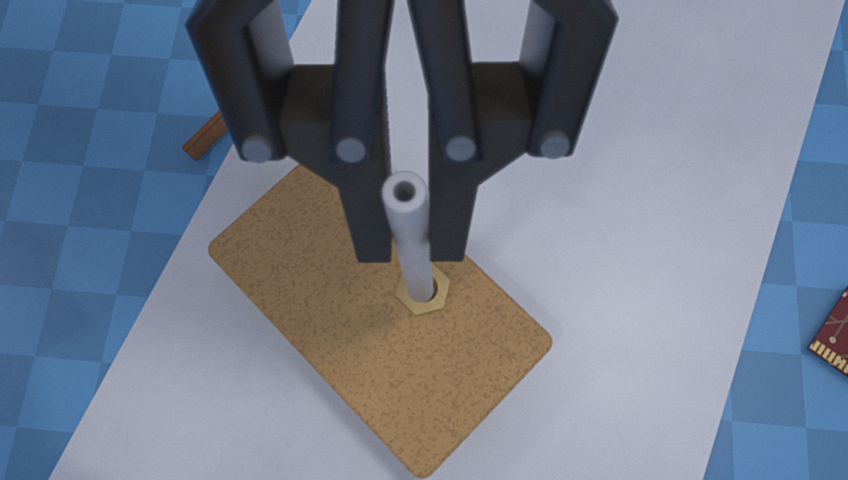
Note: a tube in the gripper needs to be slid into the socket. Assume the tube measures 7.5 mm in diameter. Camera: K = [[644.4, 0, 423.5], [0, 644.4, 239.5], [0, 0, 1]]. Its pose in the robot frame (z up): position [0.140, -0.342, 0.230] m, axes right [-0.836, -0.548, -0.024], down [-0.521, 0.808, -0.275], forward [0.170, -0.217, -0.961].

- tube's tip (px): [420, 289]
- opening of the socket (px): [423, 287]
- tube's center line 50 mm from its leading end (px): [413, 244]
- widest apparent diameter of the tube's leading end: 26 px
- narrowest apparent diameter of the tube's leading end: 25 px
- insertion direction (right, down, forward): [0.02, 0.27, 0.96]
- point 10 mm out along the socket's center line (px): [422, 281]
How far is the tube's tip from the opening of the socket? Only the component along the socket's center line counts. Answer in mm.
Unclear when looking along the axis: probably 14 to 36 mm. A look from the side would settle it.
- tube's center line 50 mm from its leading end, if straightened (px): [413, 243]
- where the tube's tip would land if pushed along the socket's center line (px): [422, 306]
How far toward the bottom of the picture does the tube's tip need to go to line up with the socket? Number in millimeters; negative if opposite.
-6.4
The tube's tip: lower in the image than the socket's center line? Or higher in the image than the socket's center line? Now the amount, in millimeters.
lower, 6.4 mm
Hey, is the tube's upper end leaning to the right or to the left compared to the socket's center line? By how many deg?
0°
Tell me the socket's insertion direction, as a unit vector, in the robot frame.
[0.00, 0.00, -1.00]
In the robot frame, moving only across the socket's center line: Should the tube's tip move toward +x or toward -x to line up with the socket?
+x
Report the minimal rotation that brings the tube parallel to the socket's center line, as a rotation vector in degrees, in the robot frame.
[0, 0, 0]
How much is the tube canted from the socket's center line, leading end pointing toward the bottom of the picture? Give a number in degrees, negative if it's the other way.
0
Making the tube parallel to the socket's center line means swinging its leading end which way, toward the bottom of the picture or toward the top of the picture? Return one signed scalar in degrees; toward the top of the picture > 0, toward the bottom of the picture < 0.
0
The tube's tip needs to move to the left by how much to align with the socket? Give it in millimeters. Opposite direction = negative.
-0.1
